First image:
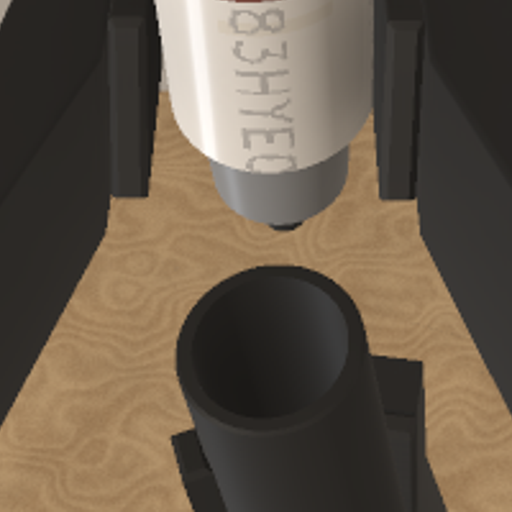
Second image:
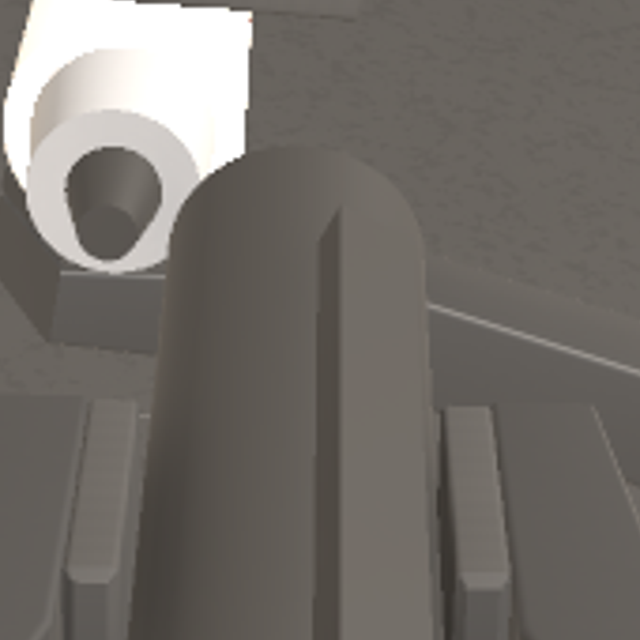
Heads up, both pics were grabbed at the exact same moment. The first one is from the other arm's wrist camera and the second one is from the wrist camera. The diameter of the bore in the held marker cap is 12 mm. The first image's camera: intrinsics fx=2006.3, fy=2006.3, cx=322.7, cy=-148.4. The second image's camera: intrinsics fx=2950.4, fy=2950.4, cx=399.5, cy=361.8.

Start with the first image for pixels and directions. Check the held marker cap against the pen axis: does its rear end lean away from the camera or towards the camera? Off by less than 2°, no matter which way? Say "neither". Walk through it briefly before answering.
Leading end at (269, 345)
20 mm back along its center line: (306, 470)
If it were straight, that would be at (283, 469)
The difference has a component of 4.4 px towards the camera
At about 11.35 px/mm, that's 4.4 / 11.35 = 0.4 mm
Its rear end leans asin(0.4 / 20) = 1° that way, so its leading end points away from the camera
So: neither

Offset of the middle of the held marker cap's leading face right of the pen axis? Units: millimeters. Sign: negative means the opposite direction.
-2.2

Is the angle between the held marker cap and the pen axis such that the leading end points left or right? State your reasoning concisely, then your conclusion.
Leading end at (269, 345)
20 mm back along its center line: (306, 470)
If it were straight, that would be at (283, 469)
The difference has a component of 22.0 px right
At about 12.16 px/mm, that's 22.0 / 12.16 = 1.8 mm
Its rear end leans asin(1.8 / 20) = 5° that way, so its leading end points left
So: left

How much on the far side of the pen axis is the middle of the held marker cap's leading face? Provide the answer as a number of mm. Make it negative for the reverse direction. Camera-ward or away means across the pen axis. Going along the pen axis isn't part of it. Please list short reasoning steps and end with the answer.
The first image: leading end at (269, 345), pen at (285, 213)
The second image: leading end at (296, 258), pen at (106, 233)
Let g be the gap along the axis, d the offset away from the first image's camera, and s the offset to the right in the first image
s ≈ -2.2 mm
In the first image it looks 9.7 mm out along the axis: 0.55 g - 0.83 d - 0.01 s = 9.7
In the second image it looks 10.8 mm across the axis (right is positive): -0.99 d - 0.11 s = 10.8
Solving: g = 1.5 mm, d = -10.7 mm
So: -10.7
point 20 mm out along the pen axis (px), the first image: (297, 343)
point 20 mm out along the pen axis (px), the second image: (81, 386)
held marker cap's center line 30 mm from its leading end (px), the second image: (288, 558)
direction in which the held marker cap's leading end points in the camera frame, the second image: [-0.02, -0.51, 0.86]
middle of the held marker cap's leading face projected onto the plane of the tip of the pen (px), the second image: (296, 247)
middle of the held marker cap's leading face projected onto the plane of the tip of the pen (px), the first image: (268, 335)
